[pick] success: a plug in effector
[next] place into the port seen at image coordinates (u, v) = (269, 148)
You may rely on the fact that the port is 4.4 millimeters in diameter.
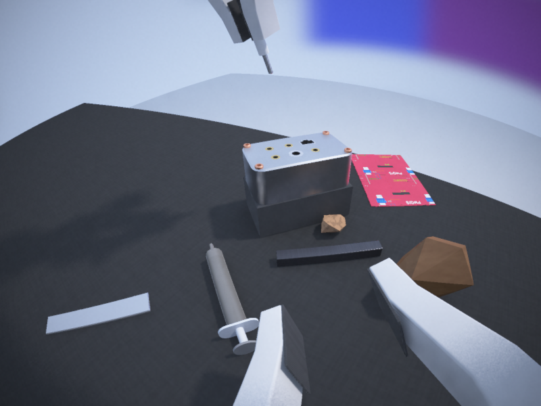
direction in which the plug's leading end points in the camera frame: [0.30, 0.62, 0.72]

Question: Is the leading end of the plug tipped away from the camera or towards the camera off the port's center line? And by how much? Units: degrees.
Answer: 13° away

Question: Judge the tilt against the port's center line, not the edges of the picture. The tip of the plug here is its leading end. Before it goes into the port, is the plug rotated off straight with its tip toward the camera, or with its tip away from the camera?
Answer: It's rotated with its tip away from the camera.
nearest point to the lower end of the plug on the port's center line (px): [264, 74]
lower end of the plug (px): [271, 73]
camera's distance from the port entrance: 23.5 cm

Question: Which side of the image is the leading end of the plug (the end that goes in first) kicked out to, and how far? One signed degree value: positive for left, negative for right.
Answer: -15°

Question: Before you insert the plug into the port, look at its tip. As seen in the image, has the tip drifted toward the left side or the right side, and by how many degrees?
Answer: The right side, 15 degrees

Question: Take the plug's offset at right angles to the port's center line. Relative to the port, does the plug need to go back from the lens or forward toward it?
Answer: Forward toward the lens, 5.9 mm.

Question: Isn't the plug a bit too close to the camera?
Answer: No
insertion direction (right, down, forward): [0.06, 0.81, 0.59]

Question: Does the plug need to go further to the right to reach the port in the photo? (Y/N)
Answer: N

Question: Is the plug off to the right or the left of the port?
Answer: It's off to the right.
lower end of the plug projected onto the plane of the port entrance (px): [275, 145]
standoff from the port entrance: 65.0 mm
